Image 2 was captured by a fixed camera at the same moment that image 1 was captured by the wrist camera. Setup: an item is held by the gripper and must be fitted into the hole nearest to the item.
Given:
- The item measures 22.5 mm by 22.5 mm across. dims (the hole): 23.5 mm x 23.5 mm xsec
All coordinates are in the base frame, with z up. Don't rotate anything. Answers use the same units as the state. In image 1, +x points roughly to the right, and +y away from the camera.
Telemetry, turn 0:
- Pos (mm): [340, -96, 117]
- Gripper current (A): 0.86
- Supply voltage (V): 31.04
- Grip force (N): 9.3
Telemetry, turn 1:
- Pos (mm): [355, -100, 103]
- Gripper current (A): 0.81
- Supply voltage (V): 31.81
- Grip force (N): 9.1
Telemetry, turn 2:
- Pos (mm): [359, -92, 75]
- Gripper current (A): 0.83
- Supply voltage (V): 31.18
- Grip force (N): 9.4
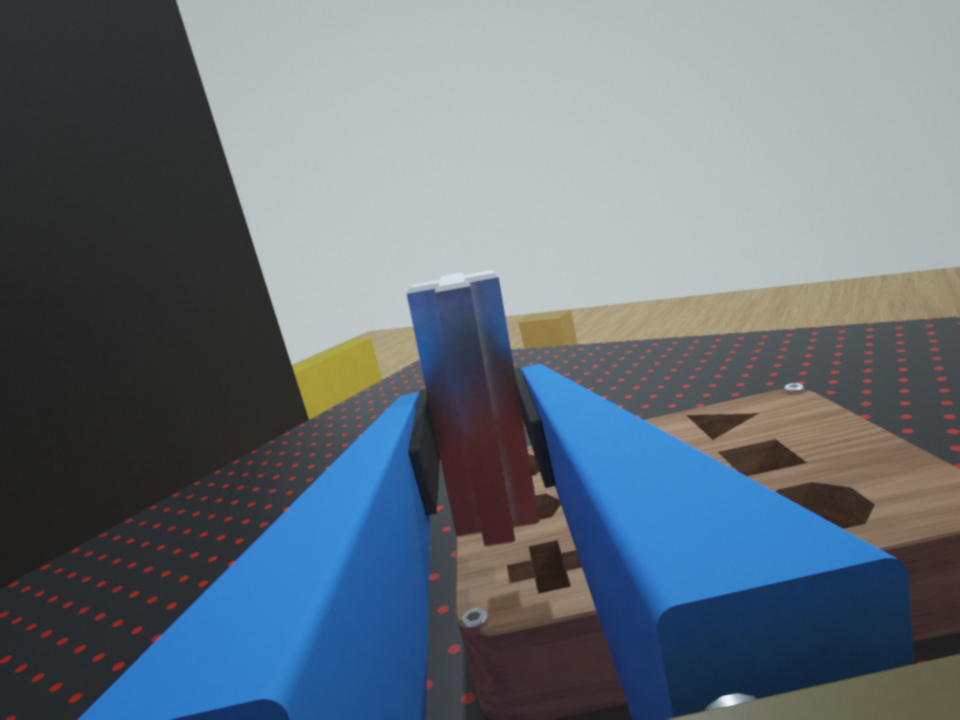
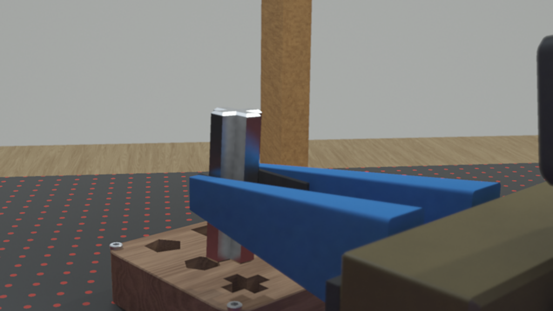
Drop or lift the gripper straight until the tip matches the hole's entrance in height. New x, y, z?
[359, -92, 58]
